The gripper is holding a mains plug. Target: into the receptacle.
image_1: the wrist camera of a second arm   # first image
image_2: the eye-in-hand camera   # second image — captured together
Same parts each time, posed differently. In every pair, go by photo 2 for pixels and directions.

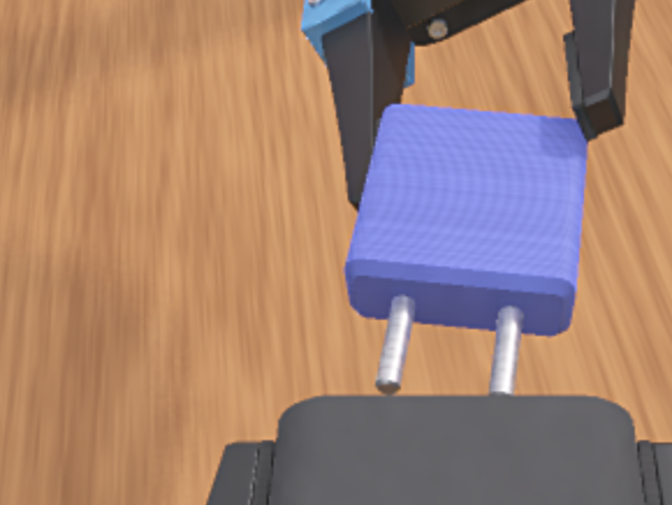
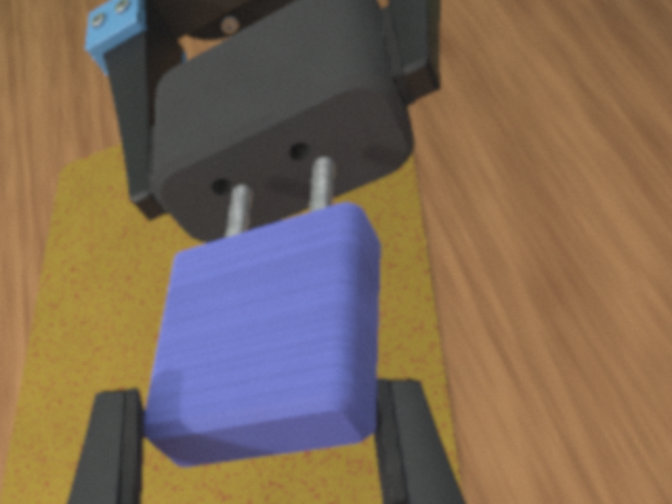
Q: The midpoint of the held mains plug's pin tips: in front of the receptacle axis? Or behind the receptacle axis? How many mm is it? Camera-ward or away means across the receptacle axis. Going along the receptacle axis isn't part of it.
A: In front, 2.7 mm
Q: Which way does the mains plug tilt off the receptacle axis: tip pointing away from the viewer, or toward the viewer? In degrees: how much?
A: Toward, 1 degree
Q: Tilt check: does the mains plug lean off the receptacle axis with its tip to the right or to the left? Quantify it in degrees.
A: Right, 8 degrees
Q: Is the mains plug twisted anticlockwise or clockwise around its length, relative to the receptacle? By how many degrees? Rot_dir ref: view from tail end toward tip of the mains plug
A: 0 degrees
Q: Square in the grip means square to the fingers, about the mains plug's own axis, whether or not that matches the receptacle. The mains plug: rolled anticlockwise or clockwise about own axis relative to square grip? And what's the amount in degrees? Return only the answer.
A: Anticlockwise, 27 degrees
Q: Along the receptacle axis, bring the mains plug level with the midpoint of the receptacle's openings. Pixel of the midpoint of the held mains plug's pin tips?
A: [280, 157]

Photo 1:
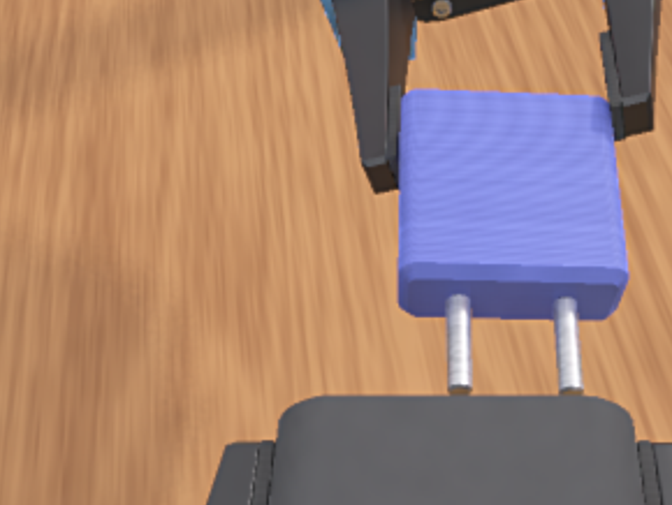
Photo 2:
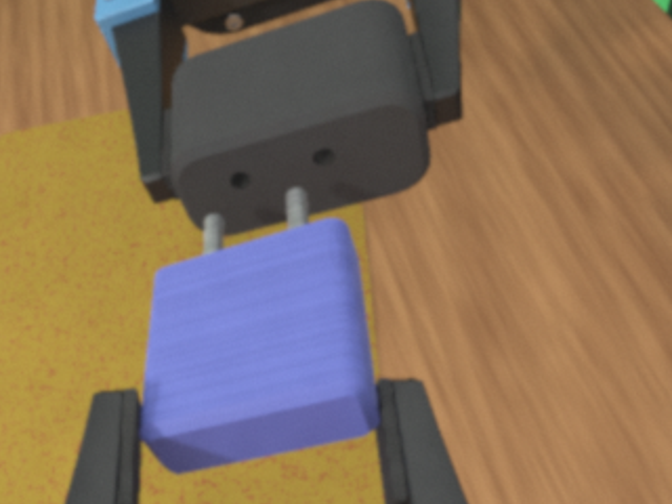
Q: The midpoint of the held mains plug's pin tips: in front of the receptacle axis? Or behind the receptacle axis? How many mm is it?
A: Behind, 3.0 mm
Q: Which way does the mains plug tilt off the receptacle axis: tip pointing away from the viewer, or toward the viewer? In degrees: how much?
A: Away, 7 degrees
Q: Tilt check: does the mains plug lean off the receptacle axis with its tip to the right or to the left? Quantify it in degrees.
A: Right, 1 degree
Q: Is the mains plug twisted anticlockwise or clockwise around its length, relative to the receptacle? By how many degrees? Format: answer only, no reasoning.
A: Anticlockwise, 3 degrees
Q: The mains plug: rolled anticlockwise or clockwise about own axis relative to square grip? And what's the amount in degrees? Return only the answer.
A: Anticlockwise, 19 degrees
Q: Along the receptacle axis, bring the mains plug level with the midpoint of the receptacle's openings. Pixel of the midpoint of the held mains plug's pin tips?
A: [253, 182]
